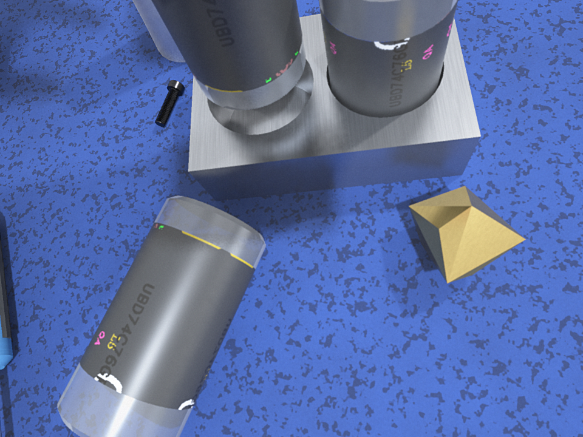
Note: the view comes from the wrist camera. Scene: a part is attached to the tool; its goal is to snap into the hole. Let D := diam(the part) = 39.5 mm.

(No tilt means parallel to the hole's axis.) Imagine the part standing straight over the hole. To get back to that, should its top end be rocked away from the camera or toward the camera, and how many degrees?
Toward the camera, 2 degrees.
